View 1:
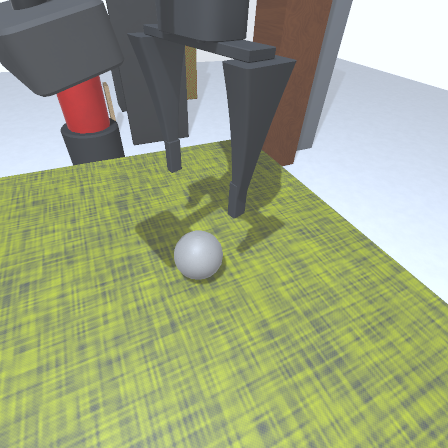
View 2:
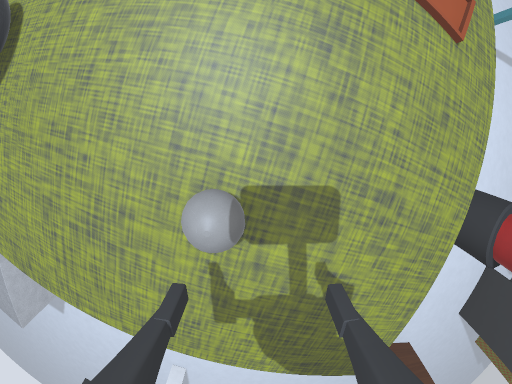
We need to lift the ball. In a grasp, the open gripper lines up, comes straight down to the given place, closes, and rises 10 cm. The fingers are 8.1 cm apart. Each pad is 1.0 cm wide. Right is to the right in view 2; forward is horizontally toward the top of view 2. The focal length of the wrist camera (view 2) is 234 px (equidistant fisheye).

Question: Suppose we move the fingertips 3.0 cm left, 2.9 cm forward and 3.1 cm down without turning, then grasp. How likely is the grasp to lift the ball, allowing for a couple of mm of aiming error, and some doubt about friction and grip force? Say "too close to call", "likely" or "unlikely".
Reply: too close to call

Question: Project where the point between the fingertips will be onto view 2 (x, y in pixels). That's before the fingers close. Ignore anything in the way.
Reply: (210, 228)

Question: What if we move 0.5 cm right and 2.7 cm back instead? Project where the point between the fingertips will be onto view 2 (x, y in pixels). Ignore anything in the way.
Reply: (264, 326)

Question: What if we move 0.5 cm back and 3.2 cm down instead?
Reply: (256, 272)

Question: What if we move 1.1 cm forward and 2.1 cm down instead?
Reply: (256, 260)

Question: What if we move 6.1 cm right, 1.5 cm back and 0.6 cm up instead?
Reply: (356, 313)

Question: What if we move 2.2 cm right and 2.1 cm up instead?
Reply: (301, 319)

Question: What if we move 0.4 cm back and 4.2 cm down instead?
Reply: (256, 263)

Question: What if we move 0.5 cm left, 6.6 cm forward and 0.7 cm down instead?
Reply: (247, 177)

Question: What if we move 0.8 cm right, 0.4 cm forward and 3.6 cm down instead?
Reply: (267, 257)
